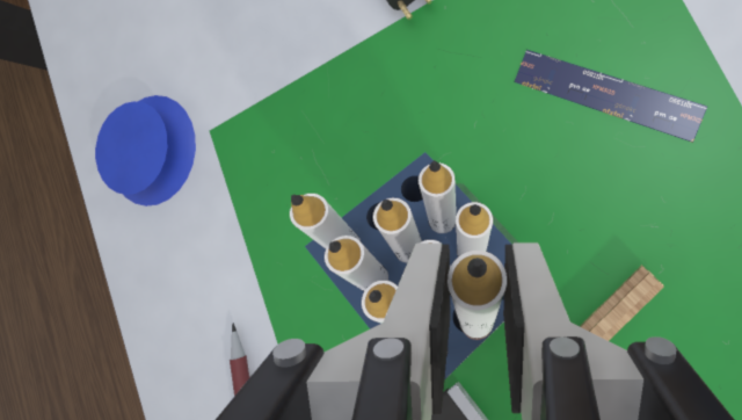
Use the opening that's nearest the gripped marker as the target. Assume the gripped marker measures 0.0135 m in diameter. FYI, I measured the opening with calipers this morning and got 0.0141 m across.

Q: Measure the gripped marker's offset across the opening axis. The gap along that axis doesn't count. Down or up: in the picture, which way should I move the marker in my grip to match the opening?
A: up
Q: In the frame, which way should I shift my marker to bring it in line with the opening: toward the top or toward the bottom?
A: top
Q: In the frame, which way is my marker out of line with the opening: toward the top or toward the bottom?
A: bottom
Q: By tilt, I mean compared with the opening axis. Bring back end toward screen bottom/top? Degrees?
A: Toward screen bottom, 2°
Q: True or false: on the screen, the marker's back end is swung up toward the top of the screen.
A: True
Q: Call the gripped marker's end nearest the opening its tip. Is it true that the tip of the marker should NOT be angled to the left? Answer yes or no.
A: no
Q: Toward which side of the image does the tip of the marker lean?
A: Right
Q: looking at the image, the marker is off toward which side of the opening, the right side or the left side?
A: the right side
